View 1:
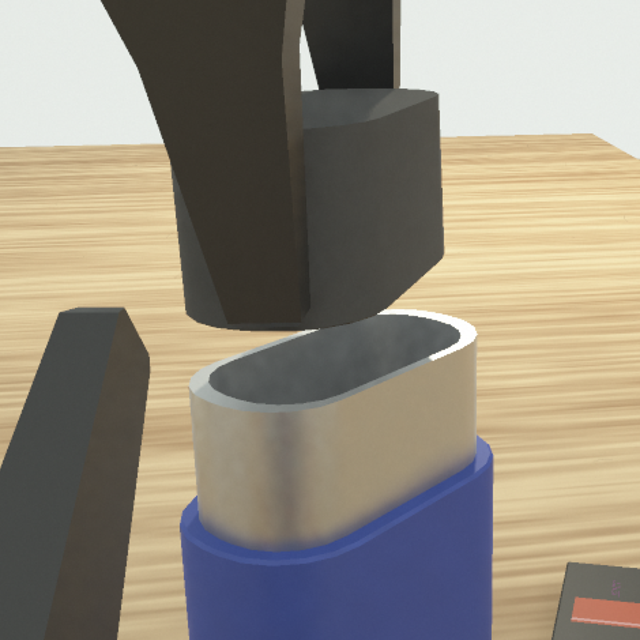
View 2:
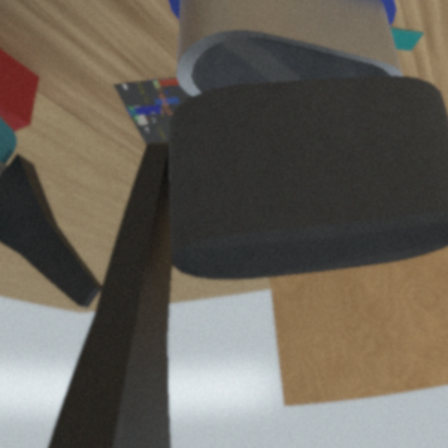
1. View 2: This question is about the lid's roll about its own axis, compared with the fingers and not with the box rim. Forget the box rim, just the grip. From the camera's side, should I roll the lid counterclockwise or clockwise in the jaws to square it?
counterclockwise
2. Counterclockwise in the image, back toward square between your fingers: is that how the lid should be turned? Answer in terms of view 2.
Yes
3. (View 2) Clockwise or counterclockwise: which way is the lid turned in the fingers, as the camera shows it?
clockwise
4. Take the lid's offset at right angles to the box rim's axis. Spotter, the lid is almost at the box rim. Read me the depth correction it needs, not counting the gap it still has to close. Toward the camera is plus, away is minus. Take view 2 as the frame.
-2.8 mm
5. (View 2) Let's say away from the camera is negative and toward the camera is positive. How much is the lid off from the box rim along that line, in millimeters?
+2.8 mm
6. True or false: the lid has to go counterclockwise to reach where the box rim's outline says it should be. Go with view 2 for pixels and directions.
False.
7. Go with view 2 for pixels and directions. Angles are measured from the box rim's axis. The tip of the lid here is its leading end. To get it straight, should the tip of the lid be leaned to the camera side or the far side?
Lean it 2° to the camera side.
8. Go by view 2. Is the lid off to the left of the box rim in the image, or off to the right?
It's off to the right.
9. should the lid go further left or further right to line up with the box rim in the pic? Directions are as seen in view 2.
further left
